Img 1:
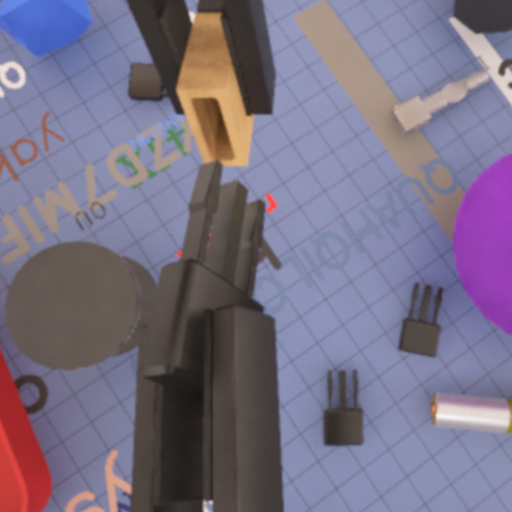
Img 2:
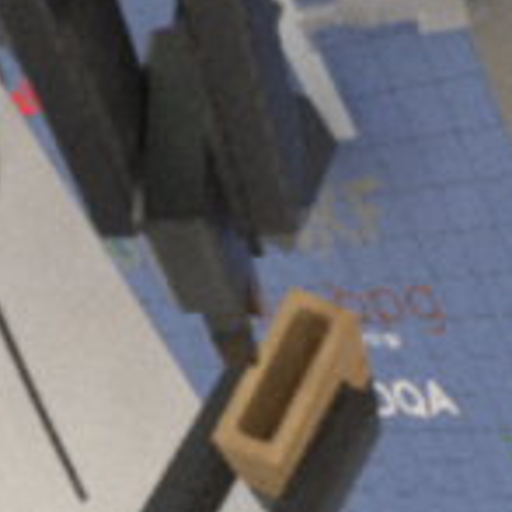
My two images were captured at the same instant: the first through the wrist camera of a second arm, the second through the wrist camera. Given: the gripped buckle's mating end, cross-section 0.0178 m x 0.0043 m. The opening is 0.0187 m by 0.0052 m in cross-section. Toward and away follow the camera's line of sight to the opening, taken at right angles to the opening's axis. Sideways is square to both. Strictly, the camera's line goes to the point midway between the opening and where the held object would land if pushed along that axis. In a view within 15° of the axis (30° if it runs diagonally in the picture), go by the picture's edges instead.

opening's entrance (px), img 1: x=214, y=131
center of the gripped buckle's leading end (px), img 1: x=234, y=185
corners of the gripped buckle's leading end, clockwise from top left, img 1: x=199, y=165, x=217, y=159, x=266, y=203, x=248, y=208
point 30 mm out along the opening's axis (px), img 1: x=190, y=260
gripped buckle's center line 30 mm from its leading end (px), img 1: x=209, y=332
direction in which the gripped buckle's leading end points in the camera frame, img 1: [0.03, -0.85, 0.53]
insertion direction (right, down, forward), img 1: [0.00, -0.83, 0.55]
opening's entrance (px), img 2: x=284, y=374
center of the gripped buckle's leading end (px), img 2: x=244, y=305
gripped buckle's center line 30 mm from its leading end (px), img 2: x=197, y=178
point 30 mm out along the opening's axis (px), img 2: x=239, y=275
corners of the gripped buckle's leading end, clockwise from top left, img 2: x=228, y=244, x=264, y=244, x=259, y=366, x=223, y=367
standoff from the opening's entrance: 12 mm
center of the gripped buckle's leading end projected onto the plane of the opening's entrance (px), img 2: x=260, y=340
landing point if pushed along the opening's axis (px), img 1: x=241, y=140
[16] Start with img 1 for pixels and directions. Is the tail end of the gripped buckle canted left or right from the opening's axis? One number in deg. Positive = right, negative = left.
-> -1
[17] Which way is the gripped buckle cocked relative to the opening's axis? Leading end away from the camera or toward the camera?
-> toward
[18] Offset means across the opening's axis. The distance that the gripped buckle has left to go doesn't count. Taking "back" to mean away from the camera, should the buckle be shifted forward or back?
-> forward
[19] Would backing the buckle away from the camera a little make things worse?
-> Yes
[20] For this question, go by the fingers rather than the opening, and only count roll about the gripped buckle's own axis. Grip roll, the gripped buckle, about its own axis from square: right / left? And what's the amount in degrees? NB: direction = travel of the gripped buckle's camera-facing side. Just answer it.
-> 0°
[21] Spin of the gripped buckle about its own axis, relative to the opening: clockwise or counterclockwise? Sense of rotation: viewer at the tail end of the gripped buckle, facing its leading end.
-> counterclockwise
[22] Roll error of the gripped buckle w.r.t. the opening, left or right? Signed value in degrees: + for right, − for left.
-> -25
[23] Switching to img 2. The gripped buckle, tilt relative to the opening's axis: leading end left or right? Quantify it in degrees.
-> left, 2°
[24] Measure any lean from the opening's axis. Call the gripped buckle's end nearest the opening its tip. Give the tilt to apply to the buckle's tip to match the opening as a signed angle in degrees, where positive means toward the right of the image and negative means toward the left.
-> +2°
